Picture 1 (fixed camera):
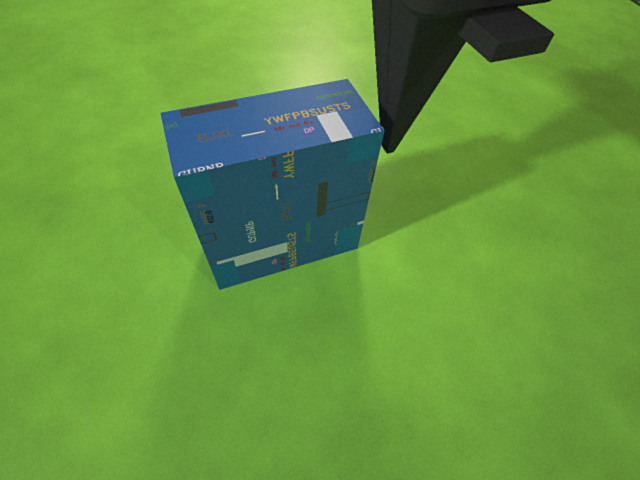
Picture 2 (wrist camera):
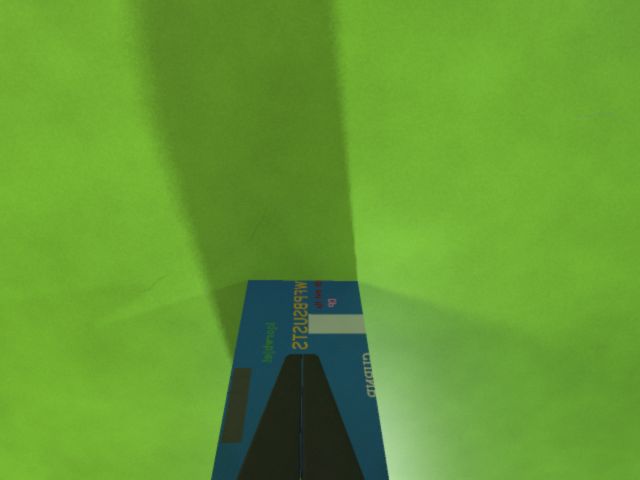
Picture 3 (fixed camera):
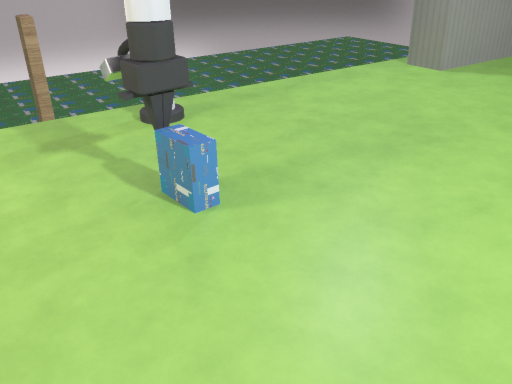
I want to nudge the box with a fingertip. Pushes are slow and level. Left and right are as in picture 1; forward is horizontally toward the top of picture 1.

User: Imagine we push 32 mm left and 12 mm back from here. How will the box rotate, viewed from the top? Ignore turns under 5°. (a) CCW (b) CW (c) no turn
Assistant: c
